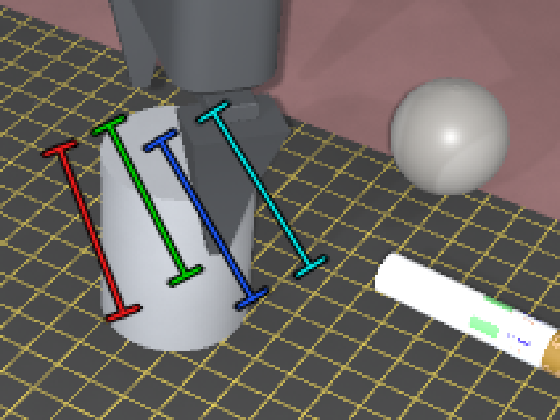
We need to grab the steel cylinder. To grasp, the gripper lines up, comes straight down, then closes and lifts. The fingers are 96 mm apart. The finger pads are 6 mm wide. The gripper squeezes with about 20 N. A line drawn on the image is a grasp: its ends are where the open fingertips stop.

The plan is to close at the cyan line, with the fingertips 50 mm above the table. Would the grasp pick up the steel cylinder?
No.
